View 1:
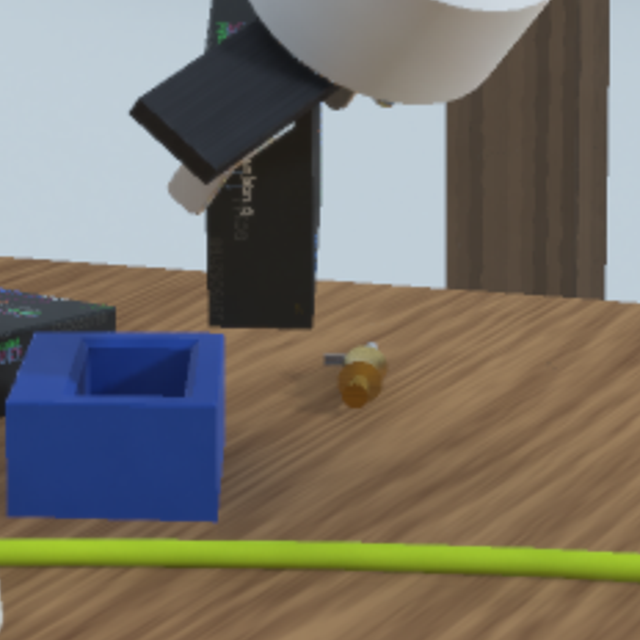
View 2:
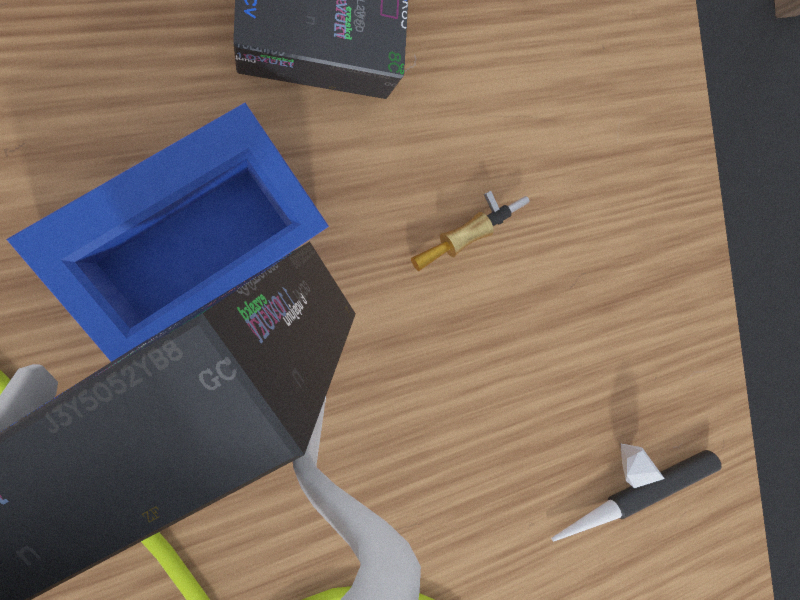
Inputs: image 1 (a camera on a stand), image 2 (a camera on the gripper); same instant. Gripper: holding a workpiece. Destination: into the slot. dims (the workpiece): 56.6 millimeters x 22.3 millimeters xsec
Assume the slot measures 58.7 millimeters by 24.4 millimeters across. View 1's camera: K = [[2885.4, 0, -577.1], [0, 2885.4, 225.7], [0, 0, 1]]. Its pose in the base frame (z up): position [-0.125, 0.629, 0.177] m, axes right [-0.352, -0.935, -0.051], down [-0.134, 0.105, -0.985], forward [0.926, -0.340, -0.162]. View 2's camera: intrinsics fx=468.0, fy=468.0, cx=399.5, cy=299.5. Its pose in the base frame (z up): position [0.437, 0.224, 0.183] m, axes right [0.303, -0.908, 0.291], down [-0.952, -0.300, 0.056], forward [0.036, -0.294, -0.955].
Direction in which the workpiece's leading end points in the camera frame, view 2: [0.01, -0.25, 0.97]
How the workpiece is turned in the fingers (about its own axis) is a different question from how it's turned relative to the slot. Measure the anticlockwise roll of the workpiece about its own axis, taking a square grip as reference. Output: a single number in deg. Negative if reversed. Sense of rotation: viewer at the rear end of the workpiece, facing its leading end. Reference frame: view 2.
30.8
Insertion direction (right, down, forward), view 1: [0.05, 0.99, 0.16]
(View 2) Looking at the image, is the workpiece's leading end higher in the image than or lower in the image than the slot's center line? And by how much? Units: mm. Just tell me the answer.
Lower, 24.9 mm
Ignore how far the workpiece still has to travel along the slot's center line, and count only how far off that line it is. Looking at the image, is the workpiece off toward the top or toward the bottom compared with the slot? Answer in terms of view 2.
It's off toward the bottom of the image.
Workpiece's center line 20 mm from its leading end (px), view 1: (265, 188)
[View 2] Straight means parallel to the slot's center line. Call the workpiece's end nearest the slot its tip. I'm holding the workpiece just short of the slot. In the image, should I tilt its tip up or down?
Down
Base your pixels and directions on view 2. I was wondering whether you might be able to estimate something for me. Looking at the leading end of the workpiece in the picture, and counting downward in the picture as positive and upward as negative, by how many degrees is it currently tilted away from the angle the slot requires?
-11.4°
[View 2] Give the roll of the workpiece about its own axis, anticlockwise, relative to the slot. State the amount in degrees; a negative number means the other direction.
-2.3
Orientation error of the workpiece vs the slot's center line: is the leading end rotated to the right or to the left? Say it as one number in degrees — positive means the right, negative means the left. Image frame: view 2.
17.2
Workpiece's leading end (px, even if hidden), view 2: (245, 329)
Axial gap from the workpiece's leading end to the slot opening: 24.4 mm
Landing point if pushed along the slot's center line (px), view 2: (247, 320)
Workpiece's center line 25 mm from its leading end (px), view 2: (207, 365)
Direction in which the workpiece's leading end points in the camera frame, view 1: [0.15, 0.86, 0.49]
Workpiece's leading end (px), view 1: (266, 264)
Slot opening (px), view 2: (188, 241)
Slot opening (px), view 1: (133, 365)
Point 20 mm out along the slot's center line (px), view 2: (178, 236)
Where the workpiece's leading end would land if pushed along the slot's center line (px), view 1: (266, 367)
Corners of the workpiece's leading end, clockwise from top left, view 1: (227, 203), (317, 204), (309, 329), (212, 327)
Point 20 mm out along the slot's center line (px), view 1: (132, 282)
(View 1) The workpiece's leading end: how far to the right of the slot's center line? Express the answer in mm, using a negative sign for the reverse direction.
29.9
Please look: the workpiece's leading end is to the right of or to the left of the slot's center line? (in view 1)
Right
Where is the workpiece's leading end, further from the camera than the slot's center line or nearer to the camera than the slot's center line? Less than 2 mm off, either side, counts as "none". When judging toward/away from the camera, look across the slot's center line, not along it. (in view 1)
none
